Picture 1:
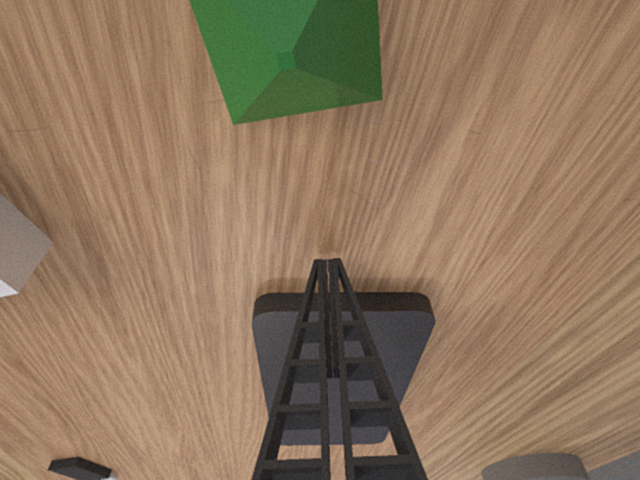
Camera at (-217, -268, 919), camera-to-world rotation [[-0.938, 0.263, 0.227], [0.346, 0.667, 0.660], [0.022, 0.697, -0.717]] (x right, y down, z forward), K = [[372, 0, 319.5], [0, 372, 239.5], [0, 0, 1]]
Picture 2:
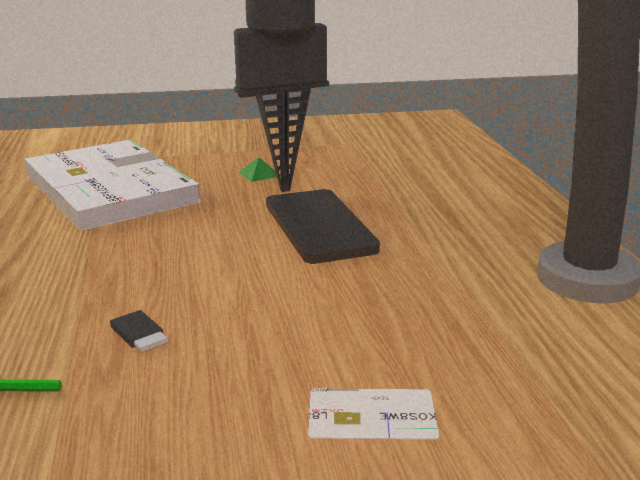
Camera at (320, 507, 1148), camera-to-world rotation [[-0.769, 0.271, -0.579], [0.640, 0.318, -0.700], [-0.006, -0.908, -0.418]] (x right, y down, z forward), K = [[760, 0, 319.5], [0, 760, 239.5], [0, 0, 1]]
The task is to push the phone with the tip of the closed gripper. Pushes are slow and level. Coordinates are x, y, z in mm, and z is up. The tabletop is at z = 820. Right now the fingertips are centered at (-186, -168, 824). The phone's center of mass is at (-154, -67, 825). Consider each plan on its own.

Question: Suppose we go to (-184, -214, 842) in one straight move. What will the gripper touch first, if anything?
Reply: Nothing

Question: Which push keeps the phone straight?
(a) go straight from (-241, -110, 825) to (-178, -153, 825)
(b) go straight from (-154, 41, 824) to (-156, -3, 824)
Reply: (b)

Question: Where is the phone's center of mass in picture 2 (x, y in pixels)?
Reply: (319, 222)
